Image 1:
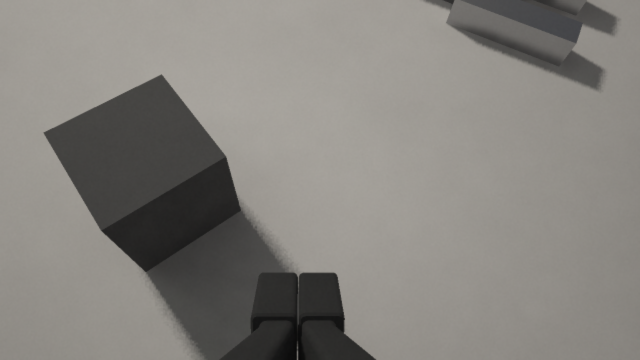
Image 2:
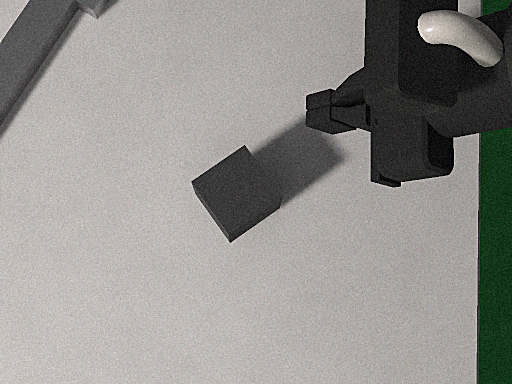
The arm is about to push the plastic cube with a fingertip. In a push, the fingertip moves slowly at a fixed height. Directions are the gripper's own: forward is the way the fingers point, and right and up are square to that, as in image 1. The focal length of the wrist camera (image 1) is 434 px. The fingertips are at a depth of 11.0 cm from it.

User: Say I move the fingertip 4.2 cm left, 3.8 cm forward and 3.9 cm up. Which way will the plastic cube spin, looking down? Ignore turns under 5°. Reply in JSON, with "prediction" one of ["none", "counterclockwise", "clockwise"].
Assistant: {"prediction": "counterclockwise"}

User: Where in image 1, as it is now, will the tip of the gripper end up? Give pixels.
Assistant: [164, 136]

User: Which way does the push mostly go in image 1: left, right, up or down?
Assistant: up

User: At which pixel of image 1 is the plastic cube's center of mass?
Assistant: [153, 176]

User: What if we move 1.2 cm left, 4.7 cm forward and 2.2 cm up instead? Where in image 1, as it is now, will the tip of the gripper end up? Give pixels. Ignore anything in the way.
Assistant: [265, 181]

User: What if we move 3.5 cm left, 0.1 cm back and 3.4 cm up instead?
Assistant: [142, 189]
